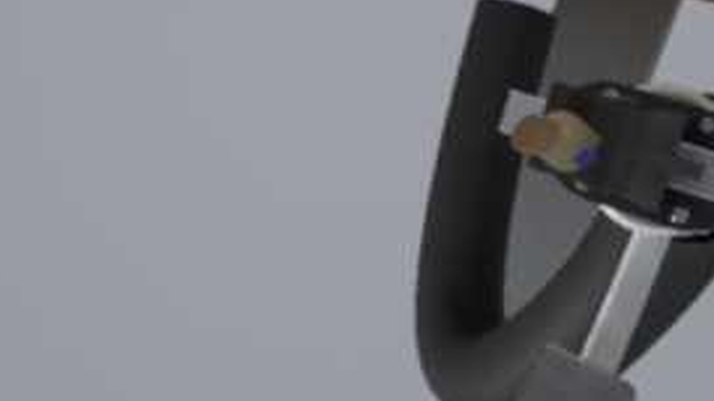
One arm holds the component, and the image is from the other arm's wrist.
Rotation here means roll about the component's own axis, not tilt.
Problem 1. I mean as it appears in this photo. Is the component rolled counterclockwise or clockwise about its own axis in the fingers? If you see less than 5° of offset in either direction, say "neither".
clockwise

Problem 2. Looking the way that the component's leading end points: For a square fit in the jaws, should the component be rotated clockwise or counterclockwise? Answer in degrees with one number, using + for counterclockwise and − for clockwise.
-25

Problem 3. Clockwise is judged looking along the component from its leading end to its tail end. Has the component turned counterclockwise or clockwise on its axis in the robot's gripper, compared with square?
clockwise

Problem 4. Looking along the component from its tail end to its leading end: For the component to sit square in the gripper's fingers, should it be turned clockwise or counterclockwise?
clockwise
